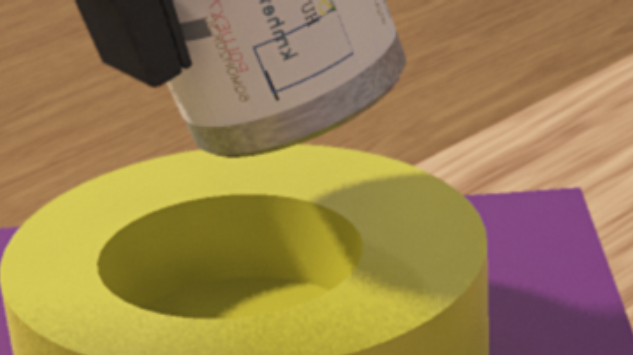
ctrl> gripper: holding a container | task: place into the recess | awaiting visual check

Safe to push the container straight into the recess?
Not yet. Swing the container's tail end 18 degrees right and 5 degrees toward the camera, pivoting on its lower end. Shift the container 20.2 mm left and 15.7 mm toward the camera. Then slide it straight in.

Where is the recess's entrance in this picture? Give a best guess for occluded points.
[230, 253]

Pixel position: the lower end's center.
[302, 105]

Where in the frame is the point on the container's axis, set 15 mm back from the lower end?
[278, 47]

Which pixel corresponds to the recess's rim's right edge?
[362, 242]

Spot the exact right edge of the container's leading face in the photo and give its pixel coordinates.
[400, 66]

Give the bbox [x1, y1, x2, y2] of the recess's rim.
[97, 194, 362, 319]

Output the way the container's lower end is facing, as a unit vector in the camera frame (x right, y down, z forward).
[0.34, 0.79, 0.51]

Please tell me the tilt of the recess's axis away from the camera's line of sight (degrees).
63 degrees

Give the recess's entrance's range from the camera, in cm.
45.8 cm

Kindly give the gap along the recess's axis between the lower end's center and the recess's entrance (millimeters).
29.4 mm

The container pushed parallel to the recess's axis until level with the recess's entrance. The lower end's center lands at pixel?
[311, 217]
